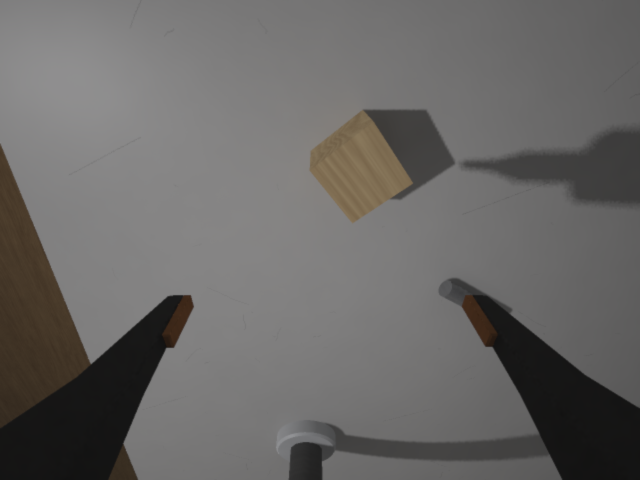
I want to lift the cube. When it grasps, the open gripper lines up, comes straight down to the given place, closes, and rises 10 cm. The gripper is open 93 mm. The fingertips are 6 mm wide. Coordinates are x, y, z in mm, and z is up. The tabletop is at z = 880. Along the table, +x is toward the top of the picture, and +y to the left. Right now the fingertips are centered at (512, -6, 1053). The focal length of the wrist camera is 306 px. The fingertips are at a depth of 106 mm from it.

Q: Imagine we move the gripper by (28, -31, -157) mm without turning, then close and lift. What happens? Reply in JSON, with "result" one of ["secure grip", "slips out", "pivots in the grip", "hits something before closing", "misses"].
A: {"result": "slips out"}
